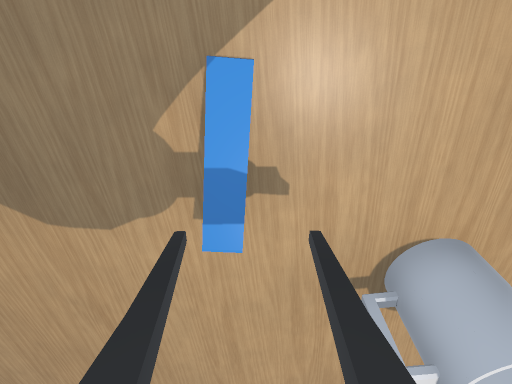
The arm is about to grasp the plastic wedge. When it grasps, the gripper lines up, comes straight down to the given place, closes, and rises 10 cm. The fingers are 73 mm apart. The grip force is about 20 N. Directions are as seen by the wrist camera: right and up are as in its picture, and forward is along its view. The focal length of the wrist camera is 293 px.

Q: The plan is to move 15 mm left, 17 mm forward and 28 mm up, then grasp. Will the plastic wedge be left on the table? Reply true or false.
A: false

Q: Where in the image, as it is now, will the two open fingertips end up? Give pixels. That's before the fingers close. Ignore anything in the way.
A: (169, 187) and (281, 187)

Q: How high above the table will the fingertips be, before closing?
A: 20 mm

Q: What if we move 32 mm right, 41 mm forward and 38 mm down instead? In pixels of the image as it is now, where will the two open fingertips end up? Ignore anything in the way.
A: (243, 278) and (342, 277)

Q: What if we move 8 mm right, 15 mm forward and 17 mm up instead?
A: (203, 205) and (316, 205)
